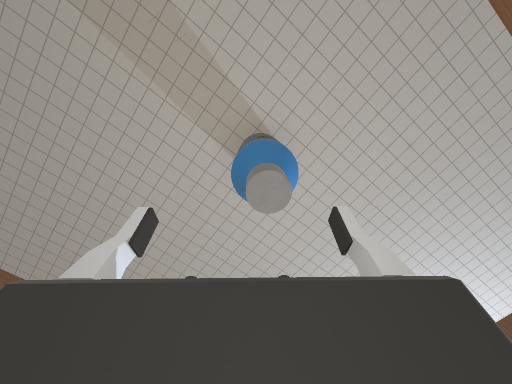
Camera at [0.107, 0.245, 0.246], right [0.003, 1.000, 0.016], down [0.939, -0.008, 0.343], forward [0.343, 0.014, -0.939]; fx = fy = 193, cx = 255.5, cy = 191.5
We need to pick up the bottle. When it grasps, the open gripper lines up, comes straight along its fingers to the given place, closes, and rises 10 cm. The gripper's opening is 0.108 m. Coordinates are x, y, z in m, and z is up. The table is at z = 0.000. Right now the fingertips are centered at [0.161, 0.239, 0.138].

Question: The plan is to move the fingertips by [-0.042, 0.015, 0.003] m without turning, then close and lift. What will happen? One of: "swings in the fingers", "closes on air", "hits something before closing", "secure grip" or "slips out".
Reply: closes on air

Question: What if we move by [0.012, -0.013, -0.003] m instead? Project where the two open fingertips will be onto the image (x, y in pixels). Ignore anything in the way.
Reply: [142, 229] and [307, 228]

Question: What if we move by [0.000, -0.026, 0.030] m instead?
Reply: [70, 244] and [300, 242]

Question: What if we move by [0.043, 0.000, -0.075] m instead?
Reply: [196, 219] and [298, 218]

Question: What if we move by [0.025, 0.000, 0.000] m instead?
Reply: [163, 248] and [325, 247]

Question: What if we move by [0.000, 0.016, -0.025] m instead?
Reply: [193, 198] and [338, 198]

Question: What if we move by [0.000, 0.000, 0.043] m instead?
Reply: [107, 261] and [368, 259]

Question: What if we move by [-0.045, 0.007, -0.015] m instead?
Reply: [165, 136] and [340, 137]

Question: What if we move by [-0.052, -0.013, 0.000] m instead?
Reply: [113, 124] and [318, 125]
